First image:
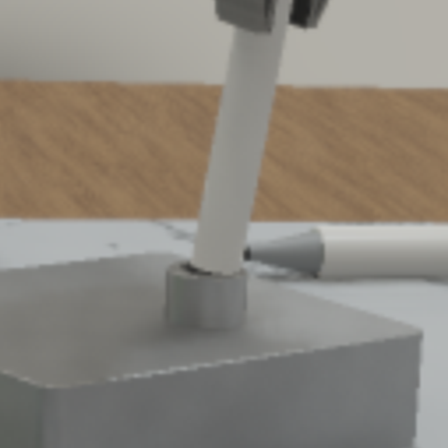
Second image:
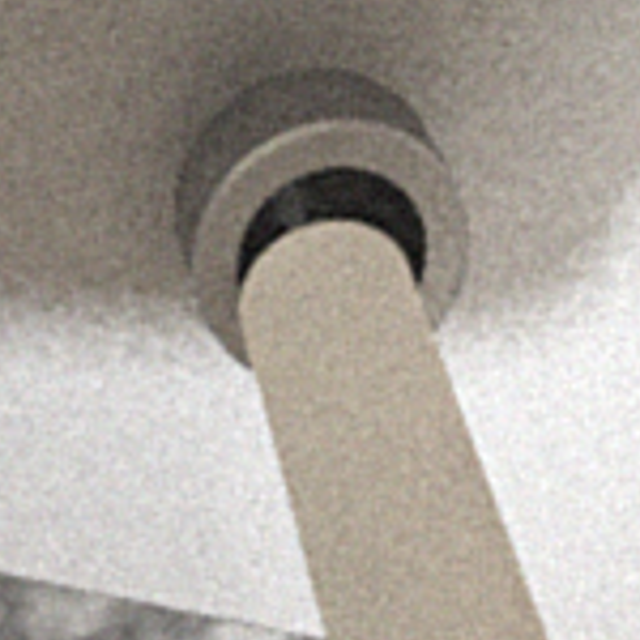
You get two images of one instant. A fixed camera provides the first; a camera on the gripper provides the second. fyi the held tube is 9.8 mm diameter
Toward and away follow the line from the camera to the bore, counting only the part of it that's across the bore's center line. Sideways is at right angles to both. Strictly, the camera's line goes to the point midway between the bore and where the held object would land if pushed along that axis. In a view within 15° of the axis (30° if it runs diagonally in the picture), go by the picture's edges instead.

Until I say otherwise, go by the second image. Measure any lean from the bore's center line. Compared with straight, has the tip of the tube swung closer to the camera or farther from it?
closer
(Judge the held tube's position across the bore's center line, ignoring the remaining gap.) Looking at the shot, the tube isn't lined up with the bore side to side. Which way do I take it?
Right
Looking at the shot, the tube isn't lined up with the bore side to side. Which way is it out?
Left
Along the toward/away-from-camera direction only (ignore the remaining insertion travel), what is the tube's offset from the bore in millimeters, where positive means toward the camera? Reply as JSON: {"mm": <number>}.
{"mm": -1.7}
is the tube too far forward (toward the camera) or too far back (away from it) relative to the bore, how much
too far back, 1.7 mm
